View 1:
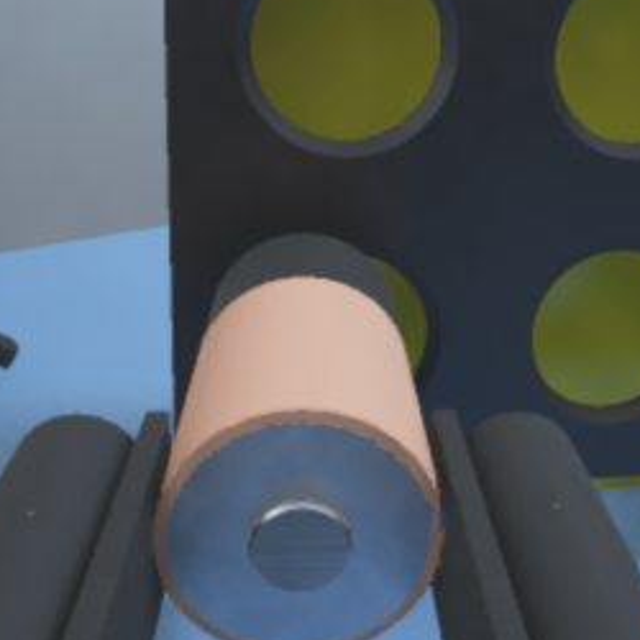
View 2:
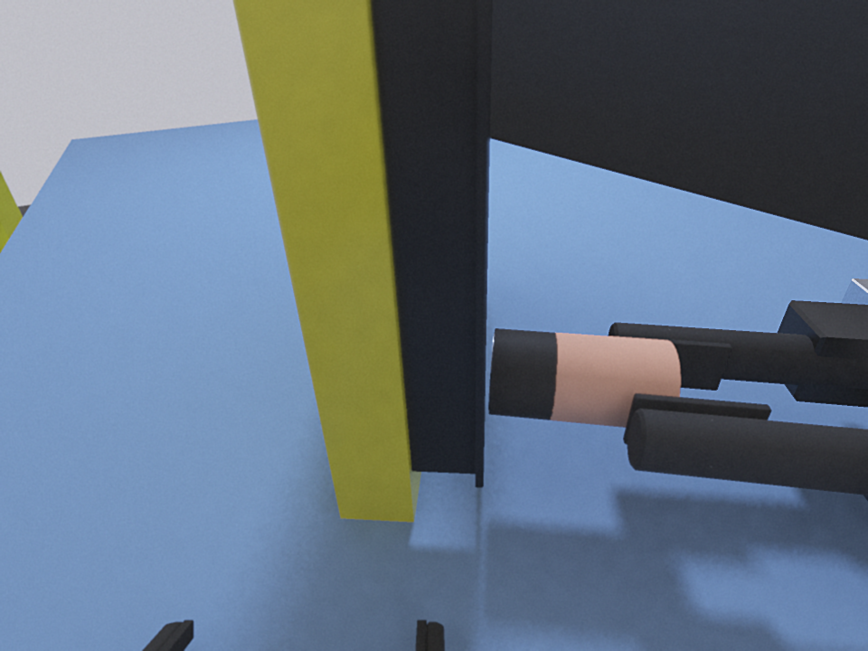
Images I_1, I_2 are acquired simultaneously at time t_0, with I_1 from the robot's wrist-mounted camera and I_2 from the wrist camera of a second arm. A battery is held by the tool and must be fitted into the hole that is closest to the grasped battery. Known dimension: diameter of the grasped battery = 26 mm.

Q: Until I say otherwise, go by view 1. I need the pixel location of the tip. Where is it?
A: [304, 318]
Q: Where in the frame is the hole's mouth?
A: [341, 341]
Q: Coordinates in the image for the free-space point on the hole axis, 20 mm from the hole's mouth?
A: [357, 404]
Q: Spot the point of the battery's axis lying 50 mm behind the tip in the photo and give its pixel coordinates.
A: [300, 541]
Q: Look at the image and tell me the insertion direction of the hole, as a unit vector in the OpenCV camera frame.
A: [-0.15, -0.24, 0.96]
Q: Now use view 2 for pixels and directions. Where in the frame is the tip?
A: [491, 371]
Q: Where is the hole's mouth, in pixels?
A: [485, 371]
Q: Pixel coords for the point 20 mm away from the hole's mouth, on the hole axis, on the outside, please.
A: [549, 373]
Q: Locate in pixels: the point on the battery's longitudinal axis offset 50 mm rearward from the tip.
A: [665, 385]
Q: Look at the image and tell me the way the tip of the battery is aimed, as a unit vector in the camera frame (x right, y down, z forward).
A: [-0.99, -0.07, 0.14]
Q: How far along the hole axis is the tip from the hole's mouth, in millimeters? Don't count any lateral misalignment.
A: 2 mm
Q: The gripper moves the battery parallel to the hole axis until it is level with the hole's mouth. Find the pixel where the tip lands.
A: [485, 370]
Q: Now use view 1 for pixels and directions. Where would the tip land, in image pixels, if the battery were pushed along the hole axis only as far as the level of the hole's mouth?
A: [303, 314]
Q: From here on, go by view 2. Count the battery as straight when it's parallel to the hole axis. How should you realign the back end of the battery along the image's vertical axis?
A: Tilt it up
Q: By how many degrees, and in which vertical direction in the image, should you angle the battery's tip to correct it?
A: 4° down
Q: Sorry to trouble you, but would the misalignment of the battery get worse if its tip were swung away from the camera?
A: Yes
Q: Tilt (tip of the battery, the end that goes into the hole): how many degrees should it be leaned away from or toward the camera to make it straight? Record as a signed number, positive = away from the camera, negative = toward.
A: -2°
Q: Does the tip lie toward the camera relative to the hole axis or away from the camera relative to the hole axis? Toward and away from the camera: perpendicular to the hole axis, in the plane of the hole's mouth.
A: toward
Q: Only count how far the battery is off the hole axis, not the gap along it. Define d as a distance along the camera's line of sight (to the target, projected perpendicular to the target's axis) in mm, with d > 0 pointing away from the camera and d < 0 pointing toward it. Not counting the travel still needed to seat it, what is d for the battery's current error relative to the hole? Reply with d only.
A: -7
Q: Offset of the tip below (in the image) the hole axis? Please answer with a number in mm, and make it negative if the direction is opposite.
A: 0
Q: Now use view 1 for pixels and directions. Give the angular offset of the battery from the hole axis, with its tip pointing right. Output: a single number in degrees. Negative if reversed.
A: 4
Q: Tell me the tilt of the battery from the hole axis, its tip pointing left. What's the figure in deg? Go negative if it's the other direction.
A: -4
